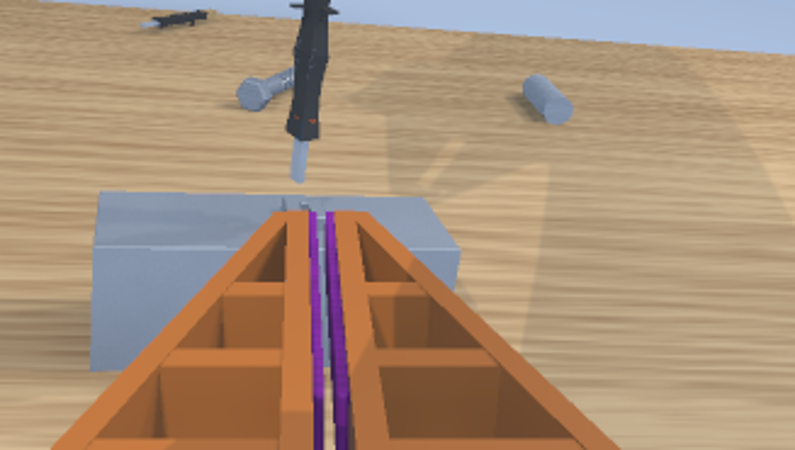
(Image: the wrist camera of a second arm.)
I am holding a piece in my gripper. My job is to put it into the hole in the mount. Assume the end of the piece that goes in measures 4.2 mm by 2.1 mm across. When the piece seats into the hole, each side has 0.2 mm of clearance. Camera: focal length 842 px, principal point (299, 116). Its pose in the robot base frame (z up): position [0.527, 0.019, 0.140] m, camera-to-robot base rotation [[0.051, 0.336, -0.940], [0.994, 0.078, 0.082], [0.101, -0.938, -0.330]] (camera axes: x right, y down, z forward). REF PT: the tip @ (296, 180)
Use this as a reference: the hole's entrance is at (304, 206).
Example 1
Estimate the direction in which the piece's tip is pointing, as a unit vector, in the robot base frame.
[-0.01, 0.00, -1.00]
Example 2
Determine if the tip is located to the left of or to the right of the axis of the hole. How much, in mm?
left, 3 mm
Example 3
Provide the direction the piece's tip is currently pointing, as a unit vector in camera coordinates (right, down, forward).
[-0.10, 0.93, 0.34]
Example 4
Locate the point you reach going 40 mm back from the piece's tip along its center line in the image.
(313, 36)
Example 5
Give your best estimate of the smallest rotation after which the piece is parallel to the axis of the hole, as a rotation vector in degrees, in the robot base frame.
[0, -1, 0]
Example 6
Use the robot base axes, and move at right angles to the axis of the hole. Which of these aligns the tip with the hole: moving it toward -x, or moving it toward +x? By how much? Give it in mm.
-x, 2 mm
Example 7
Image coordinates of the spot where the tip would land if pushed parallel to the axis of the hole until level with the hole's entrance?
(293, 209)
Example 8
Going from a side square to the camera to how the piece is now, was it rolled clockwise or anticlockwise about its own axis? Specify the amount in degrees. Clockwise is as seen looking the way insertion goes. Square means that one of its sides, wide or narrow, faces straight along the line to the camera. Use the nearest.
Hard to tell from this view: probably between 10.0 deg clockwise and 62.0 deg anticlockwise. A closer look or another angle would help.
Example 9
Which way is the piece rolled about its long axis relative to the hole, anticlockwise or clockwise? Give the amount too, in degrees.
Can't tell exactly from this view: probably between 28.0 deg clockwise and 44.0 deg anticlockwise. A closer look or another angle would help.
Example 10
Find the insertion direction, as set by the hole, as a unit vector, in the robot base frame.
[0.00, 0.00, -1.00]
